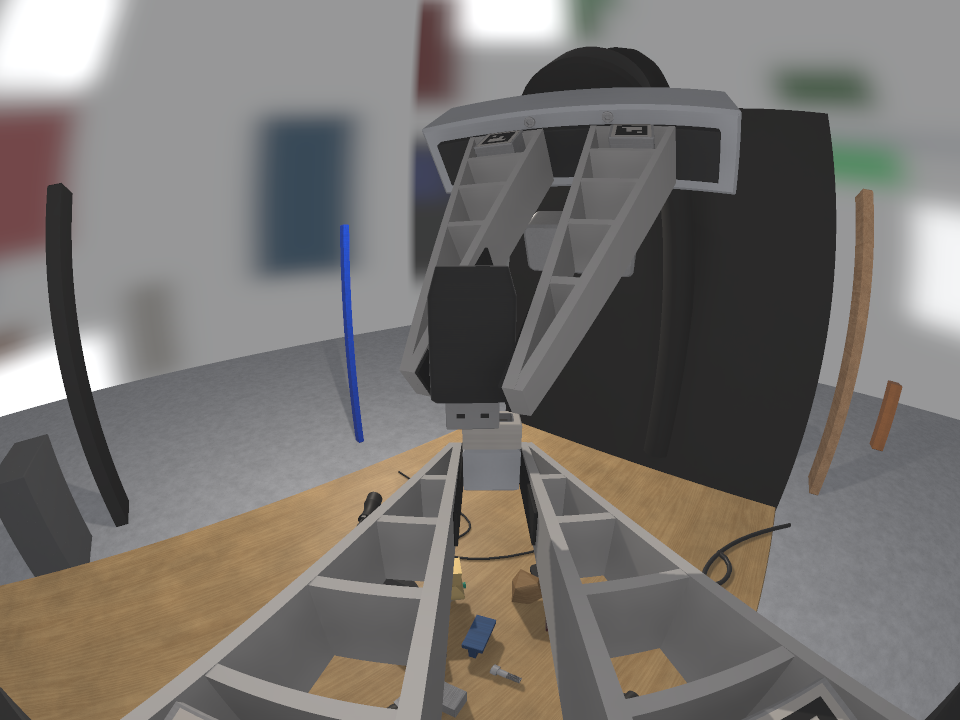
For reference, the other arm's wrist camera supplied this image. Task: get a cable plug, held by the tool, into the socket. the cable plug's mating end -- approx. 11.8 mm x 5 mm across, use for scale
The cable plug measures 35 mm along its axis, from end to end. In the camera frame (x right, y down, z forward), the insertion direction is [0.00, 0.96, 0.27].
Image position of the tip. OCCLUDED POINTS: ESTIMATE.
(472,424)
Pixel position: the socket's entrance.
(491,417)
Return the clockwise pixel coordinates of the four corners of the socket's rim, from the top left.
(471,413), (511,413), (512,421), (471,421)
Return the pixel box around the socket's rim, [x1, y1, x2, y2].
[471, 413, 512, 421]
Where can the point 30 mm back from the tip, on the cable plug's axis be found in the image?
(471,291)
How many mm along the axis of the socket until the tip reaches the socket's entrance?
9.5 mm
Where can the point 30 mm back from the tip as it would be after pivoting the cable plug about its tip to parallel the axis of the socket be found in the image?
(471,291)
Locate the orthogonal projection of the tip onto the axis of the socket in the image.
(492,387)
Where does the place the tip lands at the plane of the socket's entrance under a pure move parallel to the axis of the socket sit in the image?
(472,460)
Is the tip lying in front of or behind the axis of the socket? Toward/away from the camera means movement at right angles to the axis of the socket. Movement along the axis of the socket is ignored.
in front
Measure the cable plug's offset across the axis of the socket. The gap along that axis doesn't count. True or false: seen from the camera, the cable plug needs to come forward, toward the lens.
False
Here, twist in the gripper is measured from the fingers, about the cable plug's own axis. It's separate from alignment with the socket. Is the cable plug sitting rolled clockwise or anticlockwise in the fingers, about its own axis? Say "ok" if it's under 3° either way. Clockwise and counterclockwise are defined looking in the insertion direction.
anticlockwise
